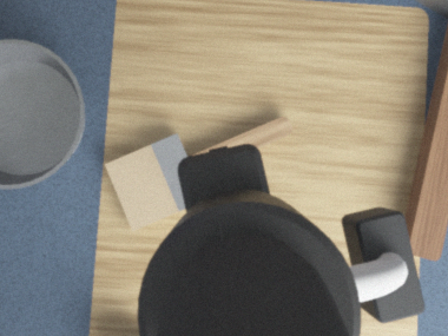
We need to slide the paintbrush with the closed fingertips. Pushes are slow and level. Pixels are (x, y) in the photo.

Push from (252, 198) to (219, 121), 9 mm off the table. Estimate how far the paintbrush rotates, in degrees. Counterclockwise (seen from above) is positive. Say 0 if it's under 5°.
28
